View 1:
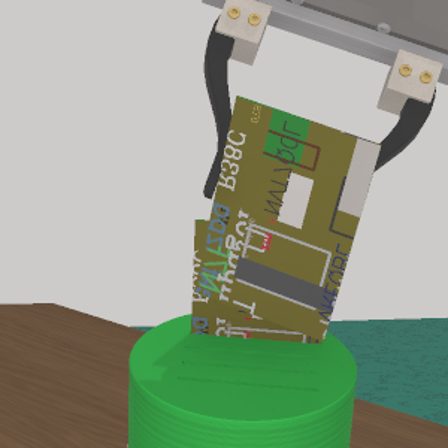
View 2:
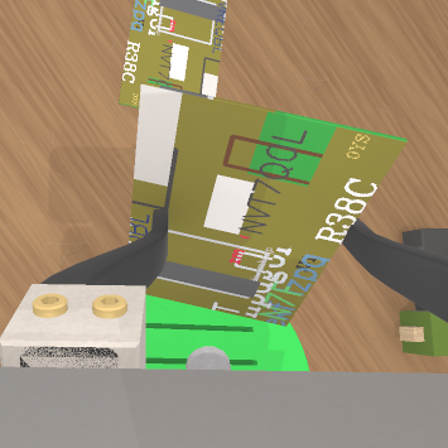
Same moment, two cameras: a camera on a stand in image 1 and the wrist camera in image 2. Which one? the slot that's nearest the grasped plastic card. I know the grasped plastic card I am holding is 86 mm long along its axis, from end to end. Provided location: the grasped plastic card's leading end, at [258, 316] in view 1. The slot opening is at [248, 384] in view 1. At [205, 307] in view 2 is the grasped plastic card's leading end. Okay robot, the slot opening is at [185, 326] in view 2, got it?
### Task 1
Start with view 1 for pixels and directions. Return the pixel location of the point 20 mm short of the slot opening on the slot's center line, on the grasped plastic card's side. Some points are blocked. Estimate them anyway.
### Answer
[250, 339]

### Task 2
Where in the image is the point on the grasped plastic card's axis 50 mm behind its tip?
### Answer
[285, 207]

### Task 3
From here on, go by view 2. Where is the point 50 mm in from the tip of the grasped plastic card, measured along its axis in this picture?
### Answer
[236, 217]

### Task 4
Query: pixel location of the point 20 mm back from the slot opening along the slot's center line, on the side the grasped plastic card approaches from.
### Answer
[202, 309]

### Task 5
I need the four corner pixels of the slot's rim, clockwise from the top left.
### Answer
[114, 321], [252, 326], [252, 331], [114, 327]

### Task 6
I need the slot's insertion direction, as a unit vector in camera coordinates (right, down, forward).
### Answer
[-0.27, 0.47, 0.84]

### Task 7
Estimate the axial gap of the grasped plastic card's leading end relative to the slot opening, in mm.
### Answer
29 mm

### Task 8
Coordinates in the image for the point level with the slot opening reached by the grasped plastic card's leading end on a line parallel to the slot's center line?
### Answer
[180, 333]

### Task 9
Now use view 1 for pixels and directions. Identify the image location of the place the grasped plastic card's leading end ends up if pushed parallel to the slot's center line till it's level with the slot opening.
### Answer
[254, 381]

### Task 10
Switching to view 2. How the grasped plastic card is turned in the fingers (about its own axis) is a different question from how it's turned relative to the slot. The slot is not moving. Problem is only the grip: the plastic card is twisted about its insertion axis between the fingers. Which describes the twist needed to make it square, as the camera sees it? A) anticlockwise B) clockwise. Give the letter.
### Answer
A

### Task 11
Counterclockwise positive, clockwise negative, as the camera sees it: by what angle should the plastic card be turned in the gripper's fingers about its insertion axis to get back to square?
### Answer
11°

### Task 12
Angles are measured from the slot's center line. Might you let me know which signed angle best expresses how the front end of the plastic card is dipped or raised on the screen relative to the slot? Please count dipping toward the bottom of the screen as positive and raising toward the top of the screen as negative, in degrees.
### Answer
+7°

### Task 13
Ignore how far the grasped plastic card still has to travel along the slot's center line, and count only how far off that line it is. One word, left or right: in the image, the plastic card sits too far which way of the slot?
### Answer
left

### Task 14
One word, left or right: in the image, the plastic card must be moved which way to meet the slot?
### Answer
right

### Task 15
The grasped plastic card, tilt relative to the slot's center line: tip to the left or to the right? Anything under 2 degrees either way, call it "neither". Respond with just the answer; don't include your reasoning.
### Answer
right

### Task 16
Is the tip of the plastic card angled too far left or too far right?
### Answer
Too far right

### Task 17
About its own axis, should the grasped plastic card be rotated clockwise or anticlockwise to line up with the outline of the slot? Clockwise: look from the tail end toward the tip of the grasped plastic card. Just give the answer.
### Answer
anticlockwise

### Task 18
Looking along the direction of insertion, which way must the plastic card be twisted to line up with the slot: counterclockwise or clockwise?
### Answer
counterclockwise

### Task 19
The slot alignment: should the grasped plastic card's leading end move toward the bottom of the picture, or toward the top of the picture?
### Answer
up

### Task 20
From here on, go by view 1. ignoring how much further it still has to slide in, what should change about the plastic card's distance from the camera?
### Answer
make it closer

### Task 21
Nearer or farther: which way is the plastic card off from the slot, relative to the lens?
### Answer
Farther

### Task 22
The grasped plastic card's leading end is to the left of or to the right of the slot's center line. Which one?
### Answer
right

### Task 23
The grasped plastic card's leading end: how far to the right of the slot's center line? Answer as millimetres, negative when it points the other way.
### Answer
2
